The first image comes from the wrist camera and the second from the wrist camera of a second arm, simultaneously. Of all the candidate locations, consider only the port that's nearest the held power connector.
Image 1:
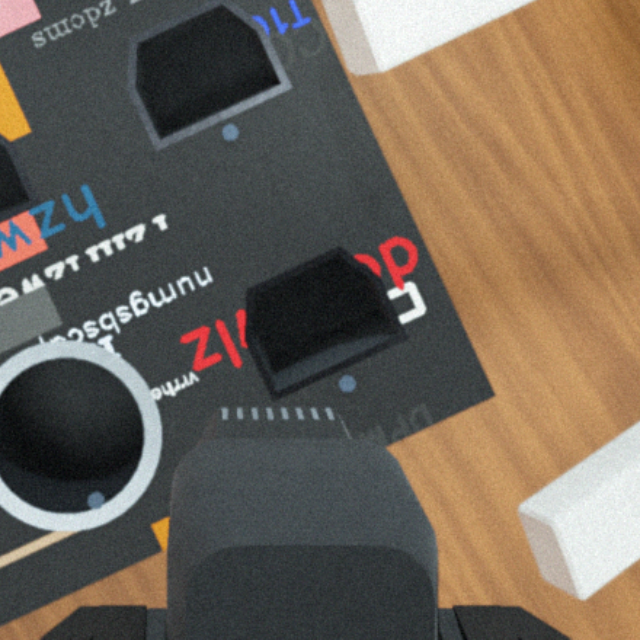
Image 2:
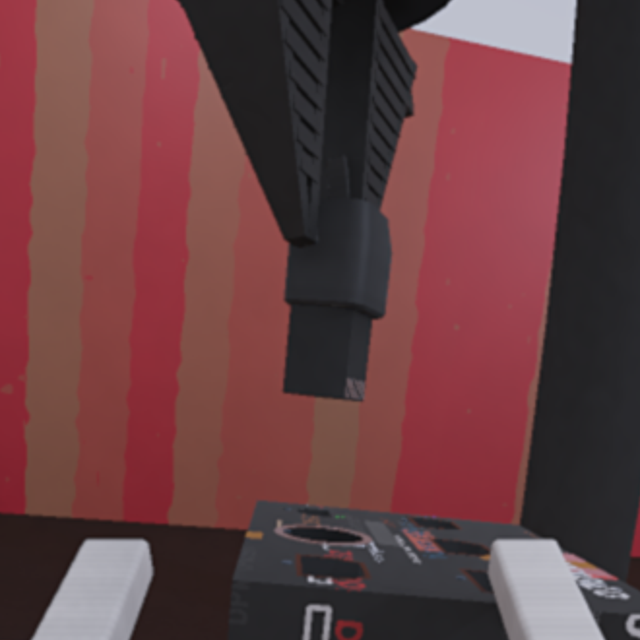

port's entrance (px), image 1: [317, 318]
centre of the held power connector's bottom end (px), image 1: [275, 468]
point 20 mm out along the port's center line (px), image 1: [335, 357]
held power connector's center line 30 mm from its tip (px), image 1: [303, 616]
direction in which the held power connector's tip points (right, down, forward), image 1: [0.00, 0.00, 1.00]
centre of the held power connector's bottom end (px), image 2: [326, 398]
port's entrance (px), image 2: [332, 567]
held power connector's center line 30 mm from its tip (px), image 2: [342, 239]
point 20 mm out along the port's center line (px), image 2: [343, 465]
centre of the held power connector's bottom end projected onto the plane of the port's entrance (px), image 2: [310, 555]
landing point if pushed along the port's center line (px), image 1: [259, 380]
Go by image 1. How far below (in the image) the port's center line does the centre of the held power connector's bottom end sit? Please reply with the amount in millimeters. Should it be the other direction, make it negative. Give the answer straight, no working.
7.7
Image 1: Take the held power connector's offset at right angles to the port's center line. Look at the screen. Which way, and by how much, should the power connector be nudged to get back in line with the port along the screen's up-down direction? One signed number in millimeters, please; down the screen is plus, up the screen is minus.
-7.7 mm
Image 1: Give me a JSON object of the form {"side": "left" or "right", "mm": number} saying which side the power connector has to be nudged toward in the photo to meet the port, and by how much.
{"side": "right", "mm": 7.2}
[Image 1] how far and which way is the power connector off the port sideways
7.2 mm left
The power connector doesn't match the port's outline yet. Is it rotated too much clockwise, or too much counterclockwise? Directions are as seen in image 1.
It's rotated too much clockwise.
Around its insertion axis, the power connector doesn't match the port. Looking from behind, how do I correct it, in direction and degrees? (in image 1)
Counter-clockwise by 25°
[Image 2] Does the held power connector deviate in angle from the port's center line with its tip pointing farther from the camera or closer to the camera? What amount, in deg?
0 deg
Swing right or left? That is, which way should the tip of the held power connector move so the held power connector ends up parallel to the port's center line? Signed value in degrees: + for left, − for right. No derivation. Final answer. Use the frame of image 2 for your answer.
0
